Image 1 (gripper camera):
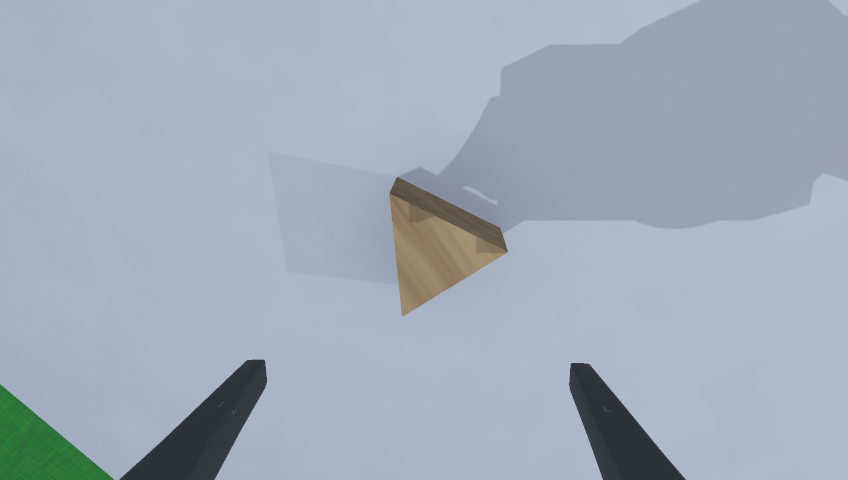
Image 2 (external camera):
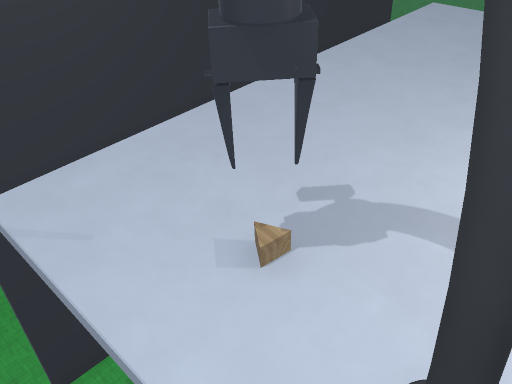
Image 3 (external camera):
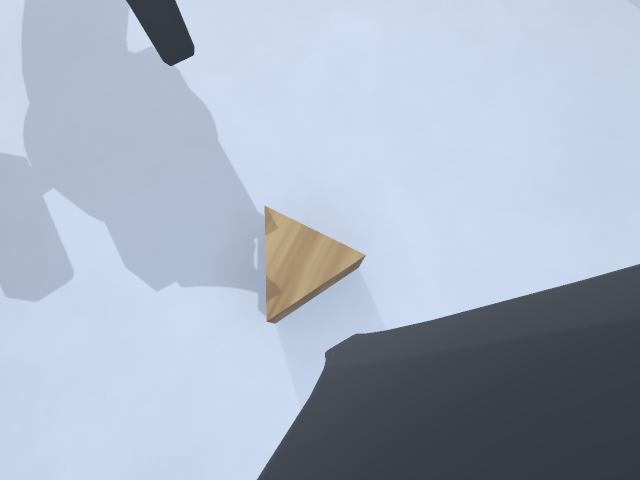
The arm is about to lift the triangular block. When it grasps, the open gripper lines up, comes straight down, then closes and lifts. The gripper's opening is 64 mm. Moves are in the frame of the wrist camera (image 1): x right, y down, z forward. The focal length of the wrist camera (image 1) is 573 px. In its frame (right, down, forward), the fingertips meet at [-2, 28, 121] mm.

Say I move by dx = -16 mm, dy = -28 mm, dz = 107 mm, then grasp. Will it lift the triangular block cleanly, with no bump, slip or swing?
No
